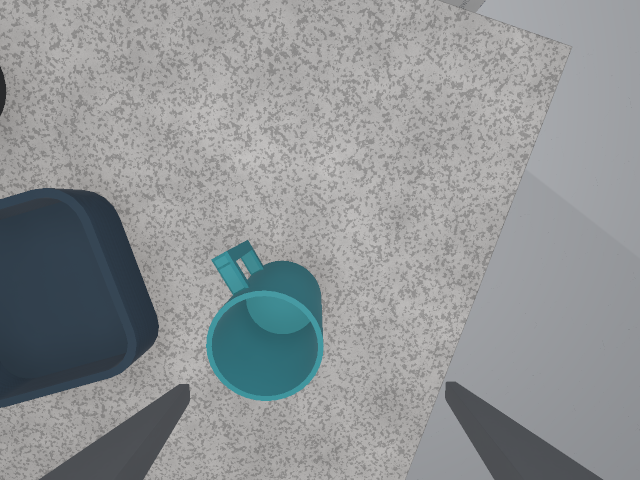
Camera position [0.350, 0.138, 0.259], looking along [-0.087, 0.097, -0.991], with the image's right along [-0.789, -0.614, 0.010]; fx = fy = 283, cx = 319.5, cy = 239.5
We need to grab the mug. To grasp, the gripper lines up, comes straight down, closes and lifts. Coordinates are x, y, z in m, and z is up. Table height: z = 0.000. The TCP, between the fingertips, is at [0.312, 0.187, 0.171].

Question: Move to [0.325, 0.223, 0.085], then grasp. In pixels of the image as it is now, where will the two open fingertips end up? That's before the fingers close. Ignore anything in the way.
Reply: [201, 332] and [334, 331]

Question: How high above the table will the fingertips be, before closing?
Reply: 0.085 m

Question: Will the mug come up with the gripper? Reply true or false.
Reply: true
